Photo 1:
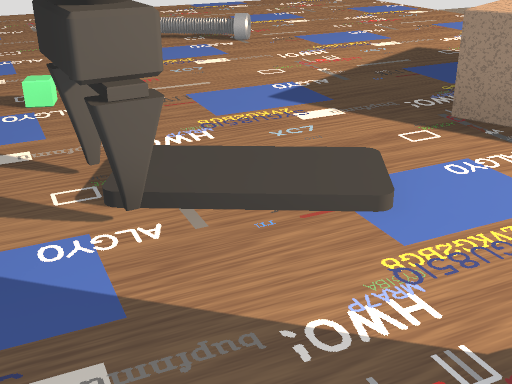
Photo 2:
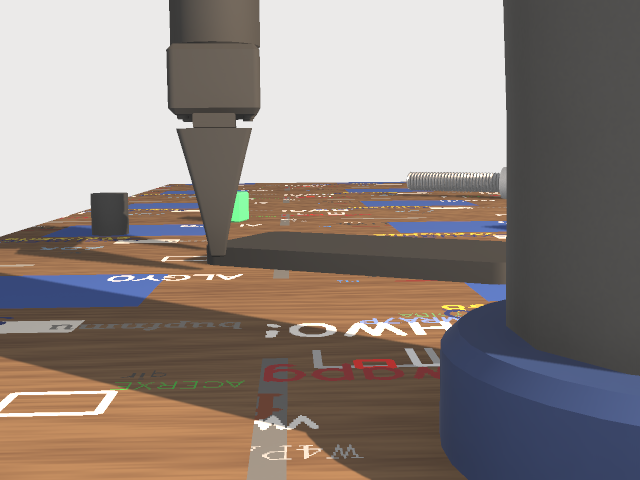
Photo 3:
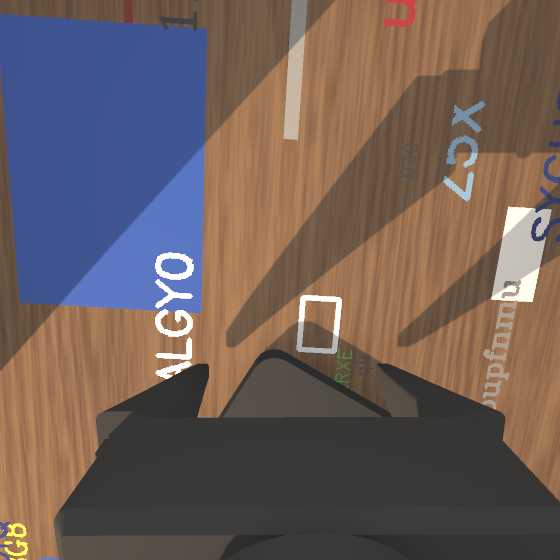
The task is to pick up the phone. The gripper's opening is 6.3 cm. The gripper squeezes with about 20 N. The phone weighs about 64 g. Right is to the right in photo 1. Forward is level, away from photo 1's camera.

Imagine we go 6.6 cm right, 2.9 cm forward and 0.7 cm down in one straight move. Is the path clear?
No
